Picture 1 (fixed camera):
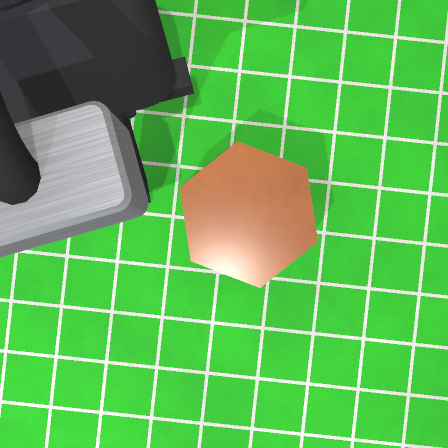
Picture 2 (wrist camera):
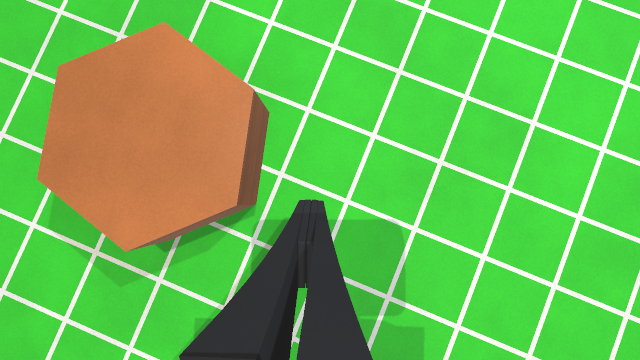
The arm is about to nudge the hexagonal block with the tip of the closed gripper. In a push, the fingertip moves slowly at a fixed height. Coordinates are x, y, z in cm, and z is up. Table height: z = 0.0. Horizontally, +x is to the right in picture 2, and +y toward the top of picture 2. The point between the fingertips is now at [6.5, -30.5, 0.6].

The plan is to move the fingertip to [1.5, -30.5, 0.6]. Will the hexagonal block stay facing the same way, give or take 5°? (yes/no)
no
